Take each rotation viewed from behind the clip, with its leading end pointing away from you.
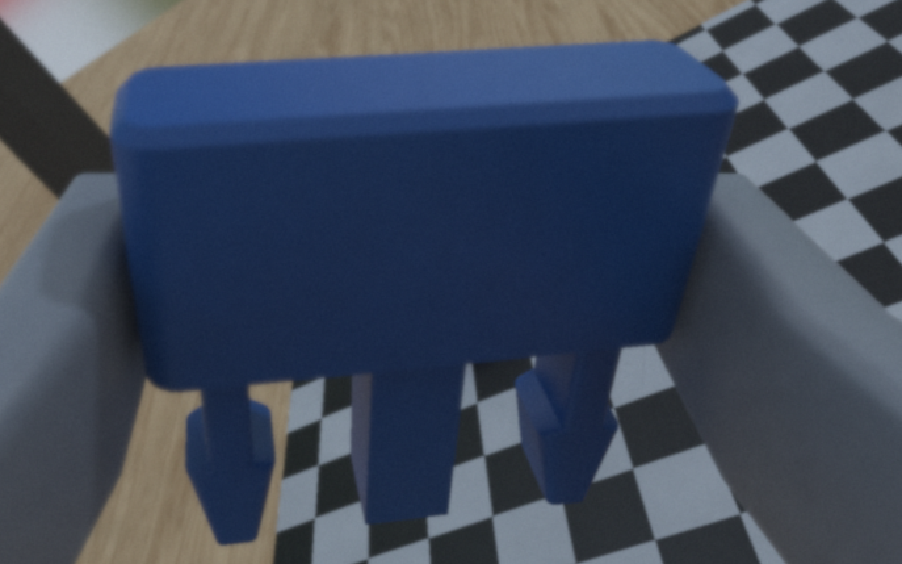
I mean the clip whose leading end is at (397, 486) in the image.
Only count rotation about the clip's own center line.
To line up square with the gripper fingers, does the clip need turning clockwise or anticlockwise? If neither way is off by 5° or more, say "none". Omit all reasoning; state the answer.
clockwise
